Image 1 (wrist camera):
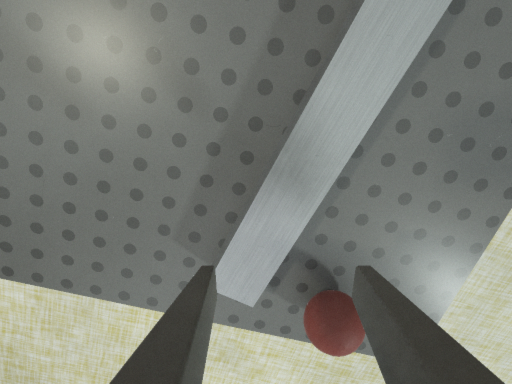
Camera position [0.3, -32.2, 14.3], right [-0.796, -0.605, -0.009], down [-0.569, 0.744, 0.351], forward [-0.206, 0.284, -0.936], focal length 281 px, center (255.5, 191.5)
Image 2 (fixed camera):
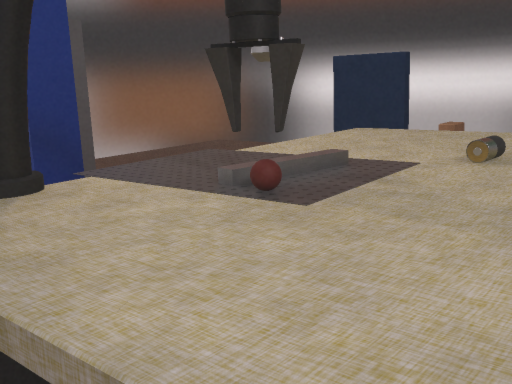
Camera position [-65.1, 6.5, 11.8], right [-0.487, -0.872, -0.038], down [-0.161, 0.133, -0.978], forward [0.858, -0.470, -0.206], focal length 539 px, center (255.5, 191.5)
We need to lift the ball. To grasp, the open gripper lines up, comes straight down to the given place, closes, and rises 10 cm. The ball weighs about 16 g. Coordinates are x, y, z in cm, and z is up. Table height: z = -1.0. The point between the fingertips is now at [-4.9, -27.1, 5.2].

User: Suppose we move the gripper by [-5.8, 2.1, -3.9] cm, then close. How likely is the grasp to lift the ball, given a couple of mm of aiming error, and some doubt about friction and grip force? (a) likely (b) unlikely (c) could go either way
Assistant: a

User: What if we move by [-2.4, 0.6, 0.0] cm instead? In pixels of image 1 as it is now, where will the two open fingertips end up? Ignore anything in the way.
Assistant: [256, 319] and [386, 319]

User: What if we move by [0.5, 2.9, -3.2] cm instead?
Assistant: [185, 272] and [288, 271]
